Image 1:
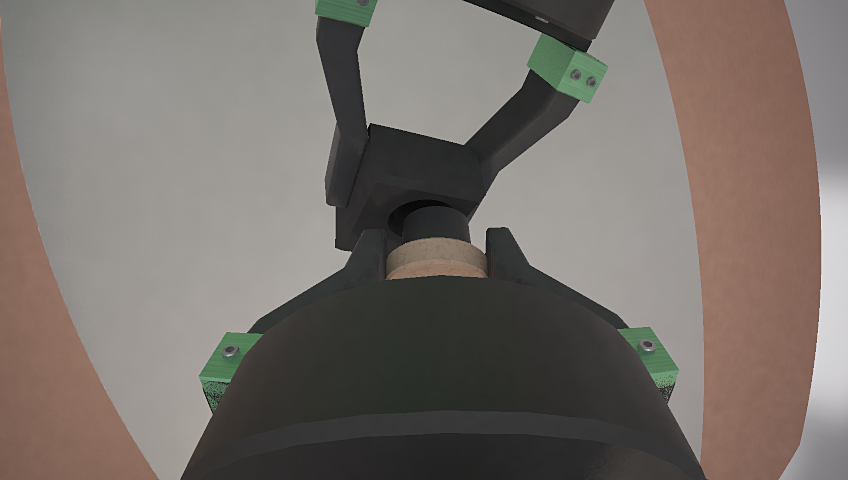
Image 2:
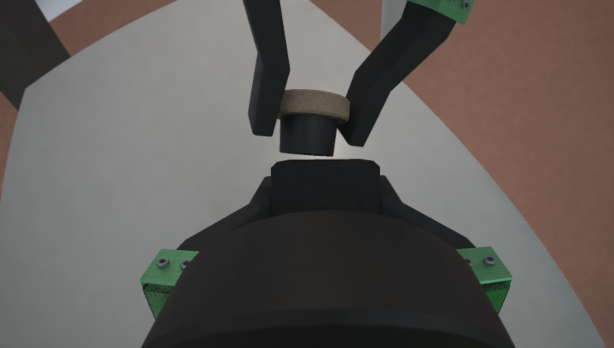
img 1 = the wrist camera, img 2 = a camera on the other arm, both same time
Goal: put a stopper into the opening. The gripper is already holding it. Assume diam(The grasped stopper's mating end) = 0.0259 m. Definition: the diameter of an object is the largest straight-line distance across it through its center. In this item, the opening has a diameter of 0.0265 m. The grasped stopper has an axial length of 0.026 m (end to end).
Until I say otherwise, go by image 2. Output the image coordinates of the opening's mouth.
(315,160)

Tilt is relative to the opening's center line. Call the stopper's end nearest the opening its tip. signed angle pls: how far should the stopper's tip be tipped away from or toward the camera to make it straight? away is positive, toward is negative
+2°

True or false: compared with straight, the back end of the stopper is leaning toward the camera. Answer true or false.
false

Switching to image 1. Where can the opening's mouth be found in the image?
(422,220)

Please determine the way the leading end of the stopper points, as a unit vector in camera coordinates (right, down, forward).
[0.00, -0.85, 0.53]

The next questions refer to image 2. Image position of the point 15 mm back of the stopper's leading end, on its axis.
(308,121)

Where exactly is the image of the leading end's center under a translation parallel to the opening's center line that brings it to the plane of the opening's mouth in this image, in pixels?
(306,160)

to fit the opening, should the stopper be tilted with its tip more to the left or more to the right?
right

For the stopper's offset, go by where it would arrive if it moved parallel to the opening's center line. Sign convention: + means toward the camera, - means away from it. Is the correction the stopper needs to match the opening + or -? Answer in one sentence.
The correction is -.

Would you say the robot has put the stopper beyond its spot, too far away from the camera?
No

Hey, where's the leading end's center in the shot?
(306,154)

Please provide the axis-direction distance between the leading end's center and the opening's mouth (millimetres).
2.9

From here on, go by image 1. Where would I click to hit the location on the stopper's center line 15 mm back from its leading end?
(436,259)

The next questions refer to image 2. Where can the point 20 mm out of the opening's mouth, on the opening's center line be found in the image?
(315,117)

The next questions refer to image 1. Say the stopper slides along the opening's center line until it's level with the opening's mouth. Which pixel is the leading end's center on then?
(435,218)

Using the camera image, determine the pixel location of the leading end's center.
(435,225)

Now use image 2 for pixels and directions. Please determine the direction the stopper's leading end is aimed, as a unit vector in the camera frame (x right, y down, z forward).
[-0.08, 1.00, 0.02]

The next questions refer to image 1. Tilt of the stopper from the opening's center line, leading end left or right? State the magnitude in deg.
6° right

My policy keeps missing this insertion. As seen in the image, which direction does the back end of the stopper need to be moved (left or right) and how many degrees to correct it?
Right, 6 degrees
